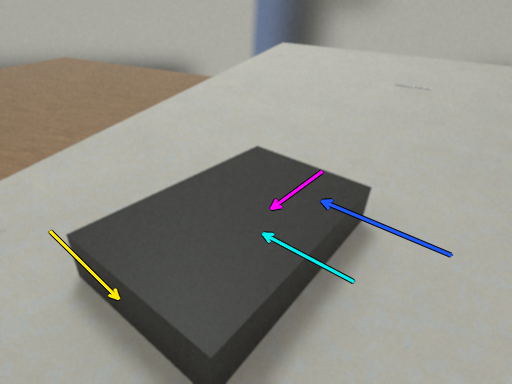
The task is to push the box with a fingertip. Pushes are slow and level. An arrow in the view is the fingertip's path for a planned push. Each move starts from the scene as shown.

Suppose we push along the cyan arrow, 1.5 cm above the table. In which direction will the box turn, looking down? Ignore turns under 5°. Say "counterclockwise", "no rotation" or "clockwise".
no rotation

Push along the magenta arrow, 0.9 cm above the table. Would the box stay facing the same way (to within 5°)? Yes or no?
Yes
